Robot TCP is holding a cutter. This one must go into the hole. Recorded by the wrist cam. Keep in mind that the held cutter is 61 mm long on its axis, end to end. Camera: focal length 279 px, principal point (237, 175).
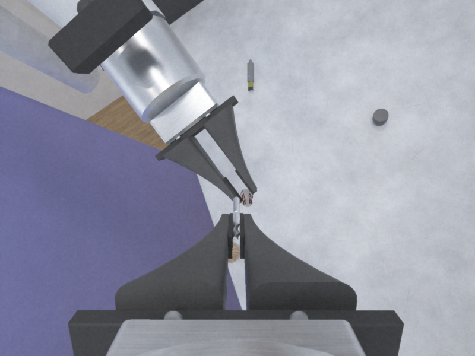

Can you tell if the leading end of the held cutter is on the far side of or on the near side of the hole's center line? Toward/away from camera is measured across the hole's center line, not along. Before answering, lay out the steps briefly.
Leading end at (236, 199), hole at (247, 202)
Gap along the axis ≈ 49.6 mm
Pushed straight in, it lands at (236, 181)
Its miss has a component of 21.9 px to the near side
Scale that way ≈ 1.08 px/mm
Offset = 21.9 / 1.08 = 20.3 mm
=> Near side
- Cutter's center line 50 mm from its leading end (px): (236, 230)
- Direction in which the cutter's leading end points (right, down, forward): [0.00, -0.24, 0.97]
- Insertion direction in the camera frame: [0.00, -0.24, 0.97]
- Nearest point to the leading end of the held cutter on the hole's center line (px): (250, 225)
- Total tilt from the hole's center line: 0°
